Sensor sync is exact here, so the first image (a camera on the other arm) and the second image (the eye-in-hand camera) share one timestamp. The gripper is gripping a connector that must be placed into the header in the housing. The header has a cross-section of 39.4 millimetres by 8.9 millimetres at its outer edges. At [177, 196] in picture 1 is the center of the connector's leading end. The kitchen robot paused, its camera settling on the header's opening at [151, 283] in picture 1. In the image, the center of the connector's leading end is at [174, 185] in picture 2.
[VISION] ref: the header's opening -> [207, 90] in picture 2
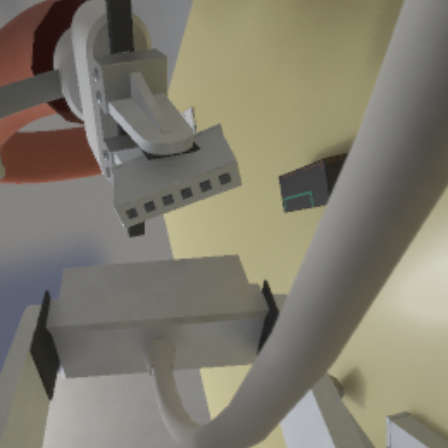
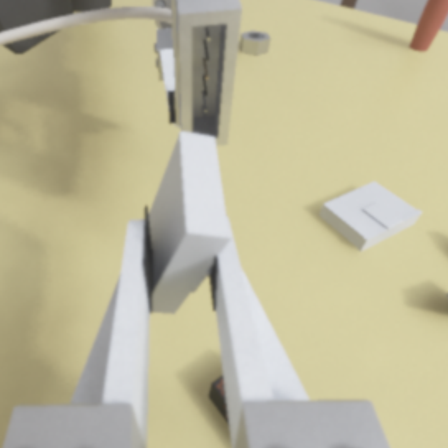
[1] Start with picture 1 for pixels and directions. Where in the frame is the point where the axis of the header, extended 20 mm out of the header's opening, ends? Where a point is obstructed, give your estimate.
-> [147, 242]
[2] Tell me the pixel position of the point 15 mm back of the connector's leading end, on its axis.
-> [172, 174]
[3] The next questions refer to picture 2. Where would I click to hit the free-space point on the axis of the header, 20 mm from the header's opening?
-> [213, 136]
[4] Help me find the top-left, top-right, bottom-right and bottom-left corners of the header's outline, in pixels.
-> [192, 26], [227, 23], [218, 138], [191, 140]
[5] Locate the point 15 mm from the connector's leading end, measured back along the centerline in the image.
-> [177, 230]
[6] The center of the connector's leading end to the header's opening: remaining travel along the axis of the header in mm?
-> 27.3 mm
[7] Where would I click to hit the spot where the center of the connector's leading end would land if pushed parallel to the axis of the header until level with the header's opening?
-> [171, 119]
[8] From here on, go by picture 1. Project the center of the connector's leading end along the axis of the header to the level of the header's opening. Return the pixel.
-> [189, 248]
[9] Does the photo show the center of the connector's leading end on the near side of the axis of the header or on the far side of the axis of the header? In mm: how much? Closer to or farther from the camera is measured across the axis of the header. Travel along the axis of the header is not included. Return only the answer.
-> Near side, 9.6 mm
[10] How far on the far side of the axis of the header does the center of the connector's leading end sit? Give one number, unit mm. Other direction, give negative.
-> -9.6
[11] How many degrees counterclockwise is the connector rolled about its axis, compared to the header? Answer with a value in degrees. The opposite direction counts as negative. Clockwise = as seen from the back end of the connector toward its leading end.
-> -18
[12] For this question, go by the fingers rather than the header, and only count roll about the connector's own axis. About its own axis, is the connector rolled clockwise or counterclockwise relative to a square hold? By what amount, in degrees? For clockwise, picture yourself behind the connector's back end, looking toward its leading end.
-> Clockwise, 18 degrees
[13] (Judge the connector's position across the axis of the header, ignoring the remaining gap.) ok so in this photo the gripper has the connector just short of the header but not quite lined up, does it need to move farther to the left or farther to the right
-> farther to the left
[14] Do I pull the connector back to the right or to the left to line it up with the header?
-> left
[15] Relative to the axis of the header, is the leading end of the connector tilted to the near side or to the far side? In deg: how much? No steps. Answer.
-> 0 degrees
